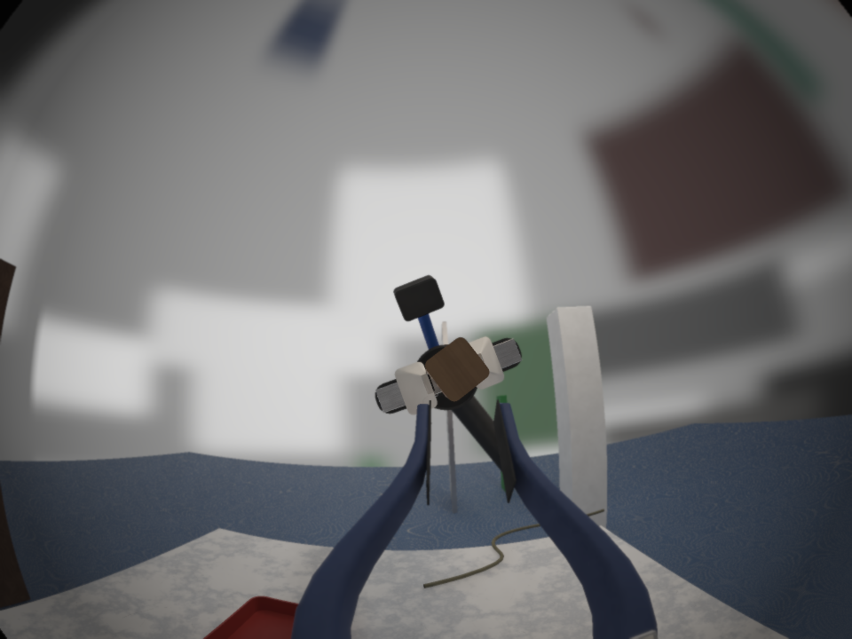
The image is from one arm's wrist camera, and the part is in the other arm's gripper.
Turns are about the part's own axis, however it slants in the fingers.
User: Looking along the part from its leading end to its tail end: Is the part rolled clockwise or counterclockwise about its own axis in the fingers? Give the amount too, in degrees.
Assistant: Counterclockwise, 17°
